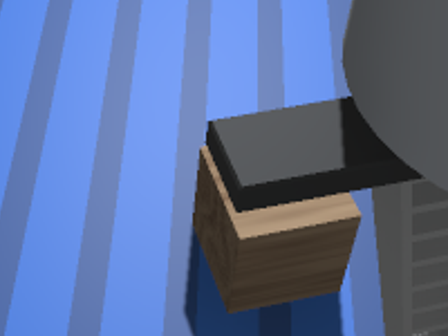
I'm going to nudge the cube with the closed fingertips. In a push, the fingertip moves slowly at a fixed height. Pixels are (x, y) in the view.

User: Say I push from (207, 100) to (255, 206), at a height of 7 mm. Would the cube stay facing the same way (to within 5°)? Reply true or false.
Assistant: true
